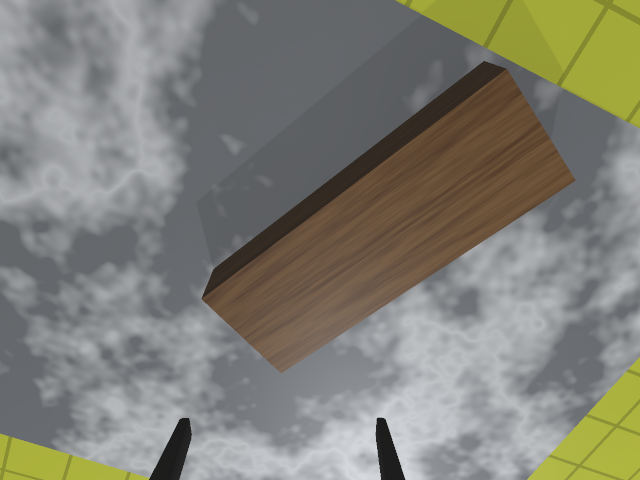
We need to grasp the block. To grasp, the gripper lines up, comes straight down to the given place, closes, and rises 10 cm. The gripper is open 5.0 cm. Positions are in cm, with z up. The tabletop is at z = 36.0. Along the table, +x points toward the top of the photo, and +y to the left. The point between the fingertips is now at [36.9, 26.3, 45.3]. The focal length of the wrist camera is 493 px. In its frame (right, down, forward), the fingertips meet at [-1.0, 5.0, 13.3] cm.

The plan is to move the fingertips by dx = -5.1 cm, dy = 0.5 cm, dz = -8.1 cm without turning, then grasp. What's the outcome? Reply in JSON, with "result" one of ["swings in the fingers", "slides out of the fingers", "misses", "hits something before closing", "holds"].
{"result": "misses"}

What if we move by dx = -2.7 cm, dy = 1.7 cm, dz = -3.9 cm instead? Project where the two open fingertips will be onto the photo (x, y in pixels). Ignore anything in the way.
[177, 397] and [314, 397]

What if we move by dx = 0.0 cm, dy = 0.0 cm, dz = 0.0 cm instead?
[190, 426] and [376, 426]

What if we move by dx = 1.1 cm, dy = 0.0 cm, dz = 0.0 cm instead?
[186, 396] and [378, 396]

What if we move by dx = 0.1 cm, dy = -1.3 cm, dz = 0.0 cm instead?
[239, 425] and [424, 425]
